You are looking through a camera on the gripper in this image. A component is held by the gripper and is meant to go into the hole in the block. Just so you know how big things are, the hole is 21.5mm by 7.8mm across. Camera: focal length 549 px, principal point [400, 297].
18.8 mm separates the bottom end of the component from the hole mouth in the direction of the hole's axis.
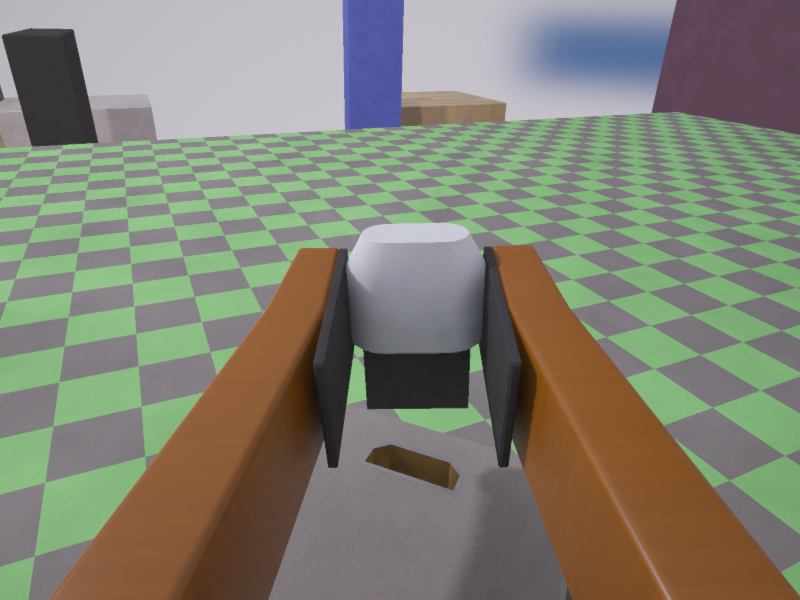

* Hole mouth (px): [414, 464]
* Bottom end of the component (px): [417, 398]
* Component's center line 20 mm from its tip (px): [416, 317]
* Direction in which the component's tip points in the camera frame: [0.02, 0.89, 0.46]
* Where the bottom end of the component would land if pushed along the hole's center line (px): [414, 464]
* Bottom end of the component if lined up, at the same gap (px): [417, 398]
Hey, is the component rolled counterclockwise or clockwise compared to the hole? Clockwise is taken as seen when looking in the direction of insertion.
Counterclockwise
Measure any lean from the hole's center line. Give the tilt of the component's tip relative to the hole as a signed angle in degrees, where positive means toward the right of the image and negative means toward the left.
+3°
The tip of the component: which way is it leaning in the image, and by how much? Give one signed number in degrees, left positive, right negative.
-3°
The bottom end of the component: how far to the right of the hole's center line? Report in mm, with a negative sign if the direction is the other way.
0.0
